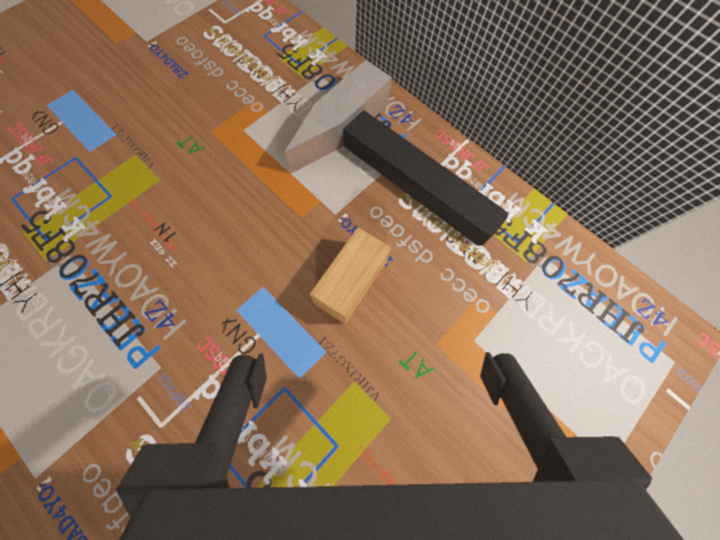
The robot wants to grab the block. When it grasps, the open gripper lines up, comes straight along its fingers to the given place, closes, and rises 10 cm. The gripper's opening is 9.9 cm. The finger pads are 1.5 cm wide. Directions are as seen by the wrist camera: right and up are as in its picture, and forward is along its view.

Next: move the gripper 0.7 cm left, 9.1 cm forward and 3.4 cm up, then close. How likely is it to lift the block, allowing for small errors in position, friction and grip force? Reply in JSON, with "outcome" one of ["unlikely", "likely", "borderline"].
{"outcome": "borderline"}

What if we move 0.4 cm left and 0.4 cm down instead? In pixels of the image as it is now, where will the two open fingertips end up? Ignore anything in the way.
(256, 375) and (473, 373)

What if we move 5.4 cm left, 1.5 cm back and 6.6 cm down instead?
(122, 539) and (365, 532)

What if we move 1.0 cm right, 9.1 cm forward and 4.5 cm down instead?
(314, 391) and (449, 389)

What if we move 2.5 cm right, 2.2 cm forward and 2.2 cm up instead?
(326, 310) and (514, 310)
